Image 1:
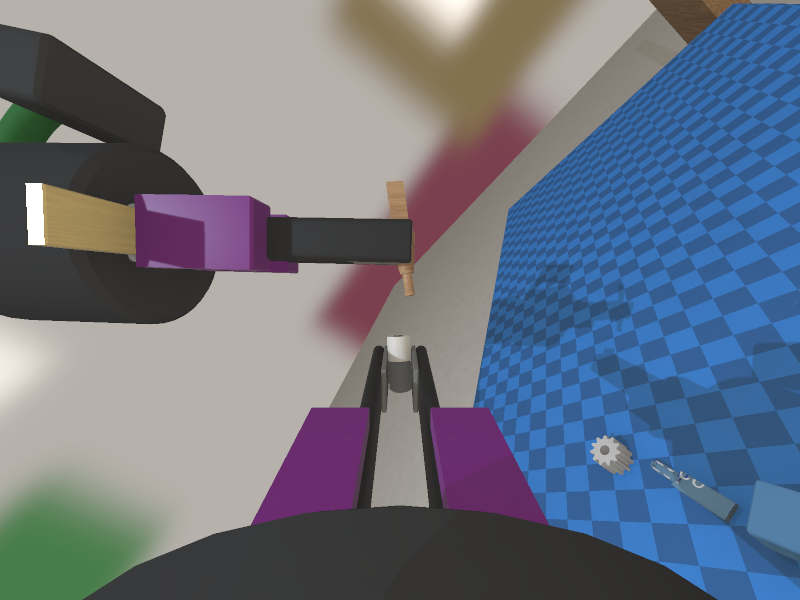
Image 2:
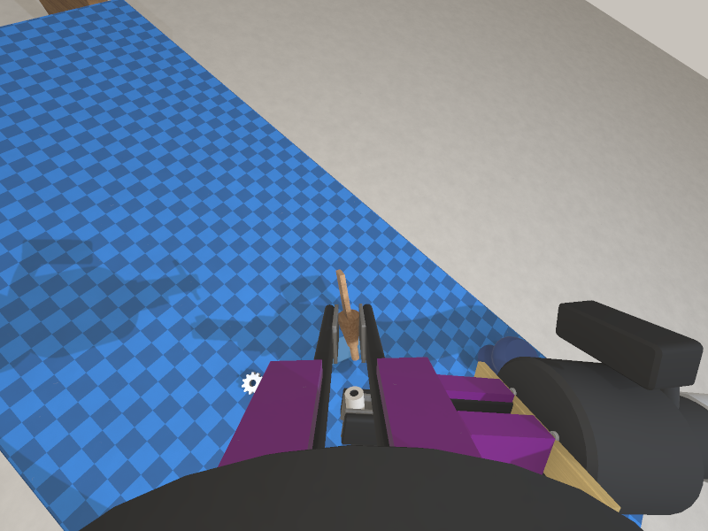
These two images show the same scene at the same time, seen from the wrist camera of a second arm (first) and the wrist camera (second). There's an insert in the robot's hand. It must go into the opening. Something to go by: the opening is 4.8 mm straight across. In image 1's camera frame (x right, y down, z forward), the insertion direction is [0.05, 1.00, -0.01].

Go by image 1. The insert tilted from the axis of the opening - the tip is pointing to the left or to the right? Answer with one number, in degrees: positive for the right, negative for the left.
5

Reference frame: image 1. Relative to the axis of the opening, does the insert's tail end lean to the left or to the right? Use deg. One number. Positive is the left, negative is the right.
5

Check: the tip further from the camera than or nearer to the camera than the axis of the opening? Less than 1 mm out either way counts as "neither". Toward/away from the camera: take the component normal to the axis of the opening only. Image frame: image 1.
Nearer

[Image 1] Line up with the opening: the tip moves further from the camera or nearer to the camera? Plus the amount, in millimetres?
Further, 3 mm
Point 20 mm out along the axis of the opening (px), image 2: (351, 361)
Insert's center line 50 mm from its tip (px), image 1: (395, 185)
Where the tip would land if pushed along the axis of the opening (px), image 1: (412, 335)
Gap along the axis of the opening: 17 mm
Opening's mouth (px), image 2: (354, 393)
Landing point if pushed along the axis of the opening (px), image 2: (357, 384)
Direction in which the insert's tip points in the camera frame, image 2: [0.14, 0.92, 0.37]
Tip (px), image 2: (355, 358)
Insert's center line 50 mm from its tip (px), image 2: (340, 275)
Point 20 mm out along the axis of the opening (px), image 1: (395, 290)

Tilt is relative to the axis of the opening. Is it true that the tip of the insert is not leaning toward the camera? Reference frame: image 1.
No

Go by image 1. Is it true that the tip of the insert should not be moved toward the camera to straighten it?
Yes

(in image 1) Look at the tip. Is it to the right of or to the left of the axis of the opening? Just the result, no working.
Right

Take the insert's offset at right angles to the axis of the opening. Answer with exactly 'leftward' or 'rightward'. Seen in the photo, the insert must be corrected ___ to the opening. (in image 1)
leftward
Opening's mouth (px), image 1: (398, 335)
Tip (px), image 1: (410, 295)
